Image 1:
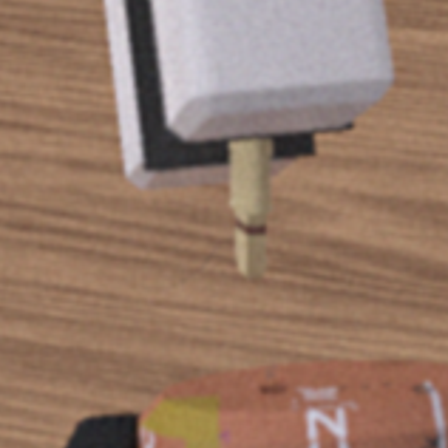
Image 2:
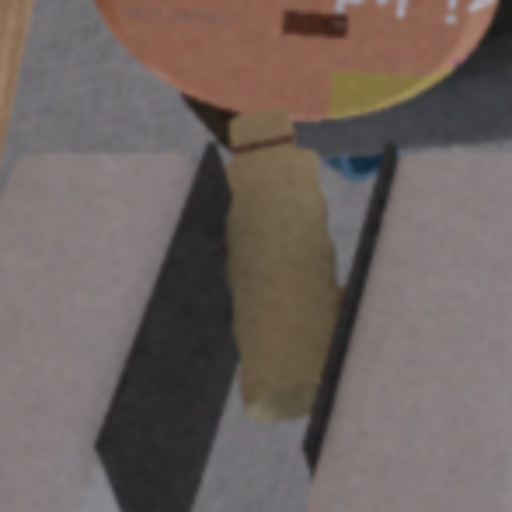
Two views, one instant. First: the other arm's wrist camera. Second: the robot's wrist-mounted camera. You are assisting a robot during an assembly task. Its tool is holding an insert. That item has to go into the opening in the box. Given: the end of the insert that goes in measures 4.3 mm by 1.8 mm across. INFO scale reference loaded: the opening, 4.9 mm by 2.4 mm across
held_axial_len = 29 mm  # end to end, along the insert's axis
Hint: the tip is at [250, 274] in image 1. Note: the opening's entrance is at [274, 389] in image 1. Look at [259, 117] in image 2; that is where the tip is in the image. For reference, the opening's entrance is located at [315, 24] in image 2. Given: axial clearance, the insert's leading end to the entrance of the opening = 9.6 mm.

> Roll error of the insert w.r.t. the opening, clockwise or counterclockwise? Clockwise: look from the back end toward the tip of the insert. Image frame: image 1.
Counterclockwise
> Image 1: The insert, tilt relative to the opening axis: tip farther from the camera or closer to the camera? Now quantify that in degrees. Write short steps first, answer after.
If it were straight, the insert would be seen about 85° from end-on
It's seen about 76° from end-on
Its back end leans 85 - 76 = 9° closer to the camera, so its tip points farther from the camera
Answer: 9 degrees farther
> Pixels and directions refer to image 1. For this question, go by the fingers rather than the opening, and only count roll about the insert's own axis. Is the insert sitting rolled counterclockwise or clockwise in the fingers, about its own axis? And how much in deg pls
1 degree counterclockwise
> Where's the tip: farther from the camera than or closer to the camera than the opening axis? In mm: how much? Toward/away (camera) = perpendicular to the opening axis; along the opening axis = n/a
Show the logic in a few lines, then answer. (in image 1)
Image 1: tip at [250, 274], opening at [274, 389]
Image 2: tip at [259, 117], opening at [315, 24]
Let g be the gap along the axis, d the offset away from image 1's camera, and s the offset to the right in image 1
s ≈ -1.3 mm
In image 1 it looks 10.0 mm out along the axis: 0.99 g + 0.15 d = 10.0
In image 2 it looks -3.2 mm across the axis (right is positive): -1.0 d - 0.03 s = -3.2
Solving: g = 9.6 mm, d = 3.2 mm
Answer: 3.2 mm farther
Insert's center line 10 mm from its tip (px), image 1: [250, 160]
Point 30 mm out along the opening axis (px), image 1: [249, 35]
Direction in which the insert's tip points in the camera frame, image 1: [0.00, 0.98, 0.19]
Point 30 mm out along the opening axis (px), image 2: [286, 309]
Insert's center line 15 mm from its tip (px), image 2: [279, 251]
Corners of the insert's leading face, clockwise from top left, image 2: [236, 115], [279, 105], [282, 119], [240, 128]
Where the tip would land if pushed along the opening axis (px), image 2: [270, 34]
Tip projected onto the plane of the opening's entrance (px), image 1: [258, 384]
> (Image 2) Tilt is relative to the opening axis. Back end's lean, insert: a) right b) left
a
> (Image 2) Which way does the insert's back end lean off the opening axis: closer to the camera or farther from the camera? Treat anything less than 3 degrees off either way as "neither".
Closer
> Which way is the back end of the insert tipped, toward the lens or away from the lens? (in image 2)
Toward the lens
